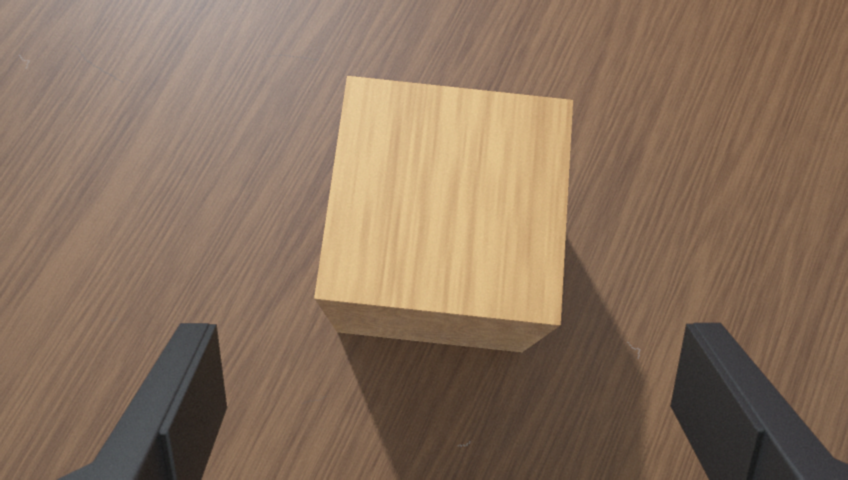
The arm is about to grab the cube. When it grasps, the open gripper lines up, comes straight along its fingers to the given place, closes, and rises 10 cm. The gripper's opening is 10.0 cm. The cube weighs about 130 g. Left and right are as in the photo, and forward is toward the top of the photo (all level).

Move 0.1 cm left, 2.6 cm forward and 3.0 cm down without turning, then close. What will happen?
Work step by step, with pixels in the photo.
Open fingertips: (252, 277) and (624, 277)
Their height above the table: 4.5 cm
Way in: clear.
The fingers overlap it by 2.2 cm from their tips.
Width at the pads: 6.2 cm
Once gripped, the pads press on it head-on.
Weight: about 130 g
Center of mass: (443, 227)
The pads can hold that.
Answer: It's held firmly, and lifts cleanly.

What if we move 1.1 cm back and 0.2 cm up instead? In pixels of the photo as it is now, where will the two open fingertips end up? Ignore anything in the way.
(216, 416) and (685, 414)

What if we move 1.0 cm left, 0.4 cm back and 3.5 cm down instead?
(216, 394) and (593, 393)

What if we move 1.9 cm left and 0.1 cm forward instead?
(135, 359) and (591, 358)

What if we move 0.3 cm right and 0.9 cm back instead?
(233, 406) and (694, 404)

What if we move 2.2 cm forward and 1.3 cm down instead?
(242, 278) and (649, 278)

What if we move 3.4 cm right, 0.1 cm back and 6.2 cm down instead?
(387, 388) and (714, 387)

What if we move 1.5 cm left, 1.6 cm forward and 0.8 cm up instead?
(146, 285) and (613, 285)
